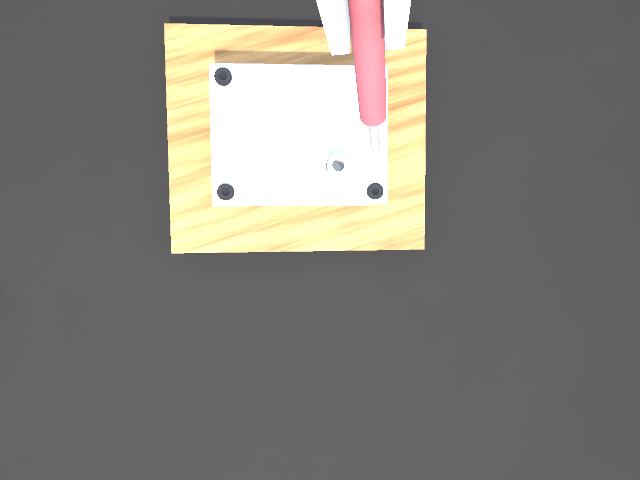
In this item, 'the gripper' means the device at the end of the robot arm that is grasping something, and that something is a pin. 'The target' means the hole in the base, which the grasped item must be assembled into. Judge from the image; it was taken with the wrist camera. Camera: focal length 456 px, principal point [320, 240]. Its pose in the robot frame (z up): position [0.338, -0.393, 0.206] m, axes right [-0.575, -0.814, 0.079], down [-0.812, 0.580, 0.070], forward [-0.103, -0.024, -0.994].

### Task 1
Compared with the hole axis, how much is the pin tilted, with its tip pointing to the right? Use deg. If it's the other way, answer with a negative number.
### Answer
12
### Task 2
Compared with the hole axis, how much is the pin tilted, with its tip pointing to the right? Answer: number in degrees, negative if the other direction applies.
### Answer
12
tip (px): [375, 156]
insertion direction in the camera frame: [-0.08, -0.07, 0.99]
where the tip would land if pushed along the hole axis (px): [359, 165]
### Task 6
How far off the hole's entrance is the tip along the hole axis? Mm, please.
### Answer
Unclear when looking along the axis: probably 24 to 42 mm. A side view would help.
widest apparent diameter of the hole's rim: 13 px
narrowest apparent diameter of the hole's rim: 12 px
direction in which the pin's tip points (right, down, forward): [0.15, 0.44, 0.88]
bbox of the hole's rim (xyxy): [332, 158, 344, 171]
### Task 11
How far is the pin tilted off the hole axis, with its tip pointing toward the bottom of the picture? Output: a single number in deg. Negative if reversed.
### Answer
30
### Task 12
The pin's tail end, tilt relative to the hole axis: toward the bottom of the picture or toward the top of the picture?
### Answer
up
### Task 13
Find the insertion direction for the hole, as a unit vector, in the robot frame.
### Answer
[0.00, 0.00, -1.00]
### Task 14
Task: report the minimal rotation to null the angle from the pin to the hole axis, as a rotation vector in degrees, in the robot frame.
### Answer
[-7, -33, 0]
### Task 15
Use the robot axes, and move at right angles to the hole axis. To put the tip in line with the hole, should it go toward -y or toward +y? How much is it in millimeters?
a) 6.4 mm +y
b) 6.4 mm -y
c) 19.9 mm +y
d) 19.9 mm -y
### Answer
a
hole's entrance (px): [338, 165]
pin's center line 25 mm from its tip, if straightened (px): [395, 145]
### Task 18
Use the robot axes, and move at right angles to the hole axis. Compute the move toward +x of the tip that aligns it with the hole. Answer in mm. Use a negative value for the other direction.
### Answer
4.9
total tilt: 33°
